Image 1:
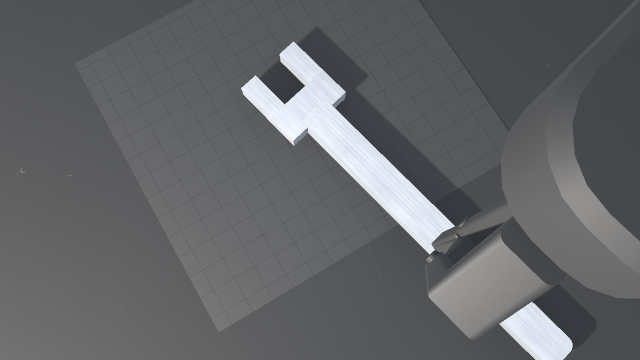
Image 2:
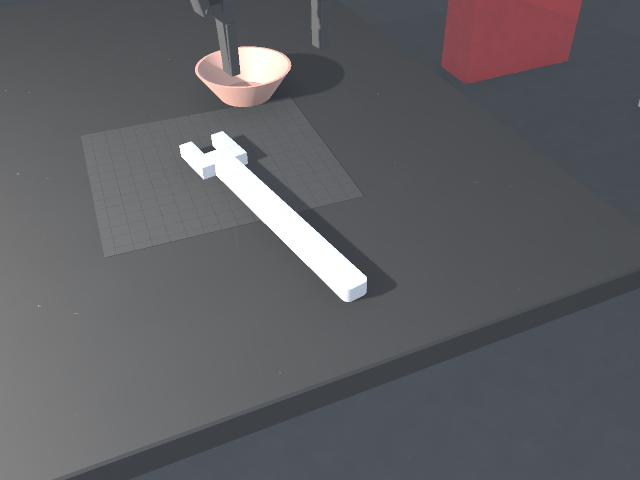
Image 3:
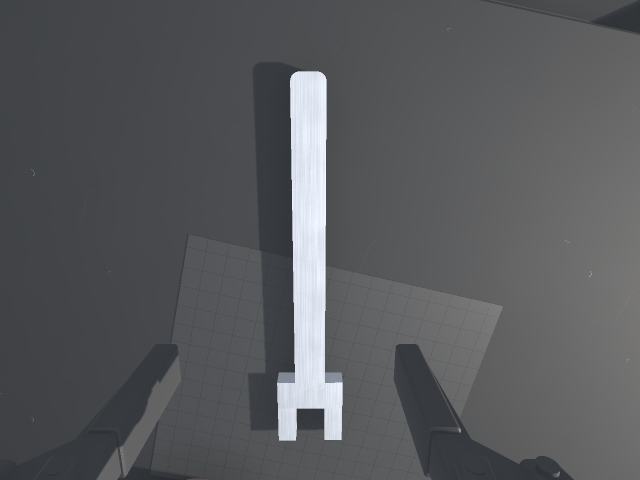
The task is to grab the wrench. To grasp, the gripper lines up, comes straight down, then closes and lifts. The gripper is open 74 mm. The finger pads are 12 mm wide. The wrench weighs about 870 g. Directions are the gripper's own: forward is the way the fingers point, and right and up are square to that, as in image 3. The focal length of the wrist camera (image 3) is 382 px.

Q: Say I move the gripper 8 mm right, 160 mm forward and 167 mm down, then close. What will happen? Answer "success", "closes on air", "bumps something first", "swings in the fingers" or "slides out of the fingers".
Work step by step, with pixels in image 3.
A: Open fingertips: (270, 430) and (356, 430)
Their height above the table: 7 mm
Way in: clear.
The fingers overlap it by 7 mm from their tips.
Width at the pads: 52 mm
Once gripped, the pads press on it head-on.
Weight: about 870 g
Center of mass: (309, 292), 128 mm horizontally from the middle of where it's gripped
That's more twist than the pads can resist.
Answer: swings in the fingers
